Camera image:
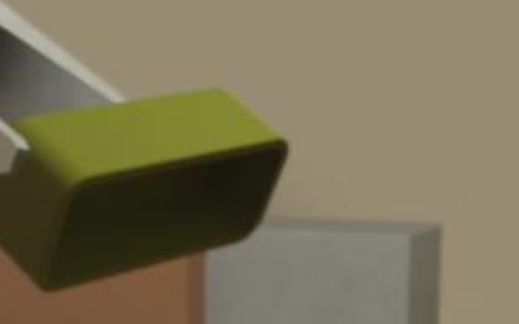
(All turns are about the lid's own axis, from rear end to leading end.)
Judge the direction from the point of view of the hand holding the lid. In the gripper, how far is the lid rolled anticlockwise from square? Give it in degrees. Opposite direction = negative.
-19
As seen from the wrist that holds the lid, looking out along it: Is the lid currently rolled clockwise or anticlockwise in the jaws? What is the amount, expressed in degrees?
clockwise, 19 degrees
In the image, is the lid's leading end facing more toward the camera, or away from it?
toward
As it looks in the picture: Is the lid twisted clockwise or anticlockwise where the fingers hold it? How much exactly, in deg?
anticlockwise, 19 degrees
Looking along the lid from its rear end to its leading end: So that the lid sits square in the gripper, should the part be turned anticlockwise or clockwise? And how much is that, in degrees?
anticlockwise, 19 degrees
